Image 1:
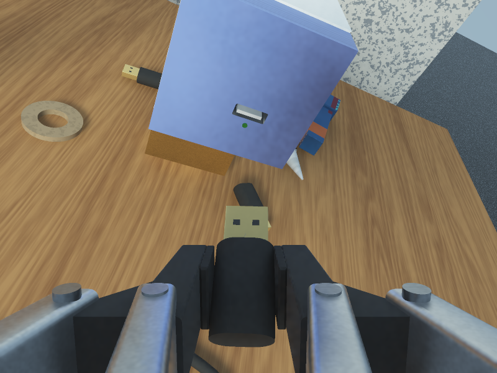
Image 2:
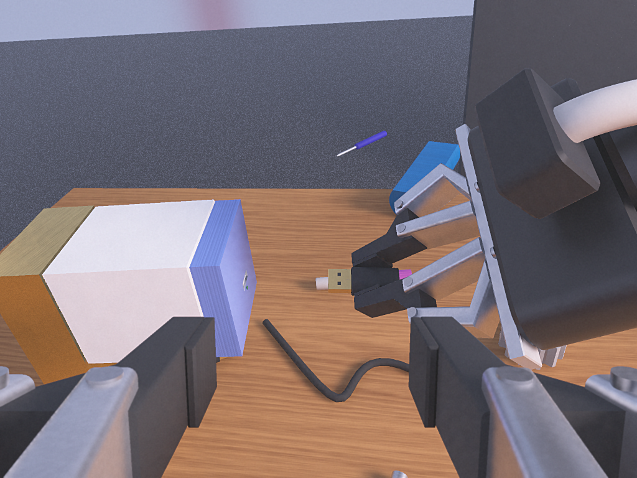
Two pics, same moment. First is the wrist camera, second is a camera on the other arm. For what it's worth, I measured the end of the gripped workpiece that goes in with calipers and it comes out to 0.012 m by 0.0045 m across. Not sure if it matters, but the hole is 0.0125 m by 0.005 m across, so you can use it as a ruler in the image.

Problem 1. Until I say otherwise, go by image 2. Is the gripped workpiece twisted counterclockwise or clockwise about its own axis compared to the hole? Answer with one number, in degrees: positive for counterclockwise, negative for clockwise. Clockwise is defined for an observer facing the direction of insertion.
22

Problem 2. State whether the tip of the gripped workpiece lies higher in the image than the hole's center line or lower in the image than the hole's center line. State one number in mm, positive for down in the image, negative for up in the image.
2.5

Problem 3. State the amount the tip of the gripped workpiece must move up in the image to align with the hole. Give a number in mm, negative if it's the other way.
2.5

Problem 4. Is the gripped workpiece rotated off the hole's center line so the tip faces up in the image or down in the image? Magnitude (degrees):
Up, 4°

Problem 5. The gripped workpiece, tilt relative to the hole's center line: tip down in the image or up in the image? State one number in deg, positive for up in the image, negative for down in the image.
4

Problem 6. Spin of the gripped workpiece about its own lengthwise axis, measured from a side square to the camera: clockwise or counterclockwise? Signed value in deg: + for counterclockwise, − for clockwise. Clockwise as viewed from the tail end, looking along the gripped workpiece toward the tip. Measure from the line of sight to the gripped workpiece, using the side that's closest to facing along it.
-29

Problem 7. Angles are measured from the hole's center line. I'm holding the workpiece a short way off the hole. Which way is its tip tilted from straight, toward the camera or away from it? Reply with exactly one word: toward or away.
toward

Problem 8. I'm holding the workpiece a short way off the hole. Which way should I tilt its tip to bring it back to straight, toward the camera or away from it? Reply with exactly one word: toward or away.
away

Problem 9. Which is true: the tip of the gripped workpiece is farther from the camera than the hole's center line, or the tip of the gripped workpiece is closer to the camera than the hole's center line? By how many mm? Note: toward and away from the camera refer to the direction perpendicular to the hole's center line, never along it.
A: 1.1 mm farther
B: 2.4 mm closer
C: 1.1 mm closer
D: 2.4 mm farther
D

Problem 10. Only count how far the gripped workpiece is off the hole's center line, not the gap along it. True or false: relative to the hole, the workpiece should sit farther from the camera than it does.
False
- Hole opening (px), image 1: (250, 114)
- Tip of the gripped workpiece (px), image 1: (246, 210)
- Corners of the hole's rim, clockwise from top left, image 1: (236, 103), (268, 114), (263, 124), (231, 114)
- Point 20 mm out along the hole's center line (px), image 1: (250, 150)
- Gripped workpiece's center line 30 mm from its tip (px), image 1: (242, 313)
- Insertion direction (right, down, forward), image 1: [0.00, -0.72, 0.69]
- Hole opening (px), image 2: (245, 279)
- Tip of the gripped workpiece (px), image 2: (328, 280)
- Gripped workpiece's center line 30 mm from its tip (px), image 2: (386, 281)
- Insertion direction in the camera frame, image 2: [-1.00, 0.05, 0.06]
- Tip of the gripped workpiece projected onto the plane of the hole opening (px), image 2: (246, 284)
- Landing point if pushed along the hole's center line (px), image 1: (247, 121)

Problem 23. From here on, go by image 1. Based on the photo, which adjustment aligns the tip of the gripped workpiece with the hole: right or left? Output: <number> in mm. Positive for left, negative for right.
-1.0

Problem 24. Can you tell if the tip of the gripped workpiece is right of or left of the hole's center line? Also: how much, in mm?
Left, 1.0 mm
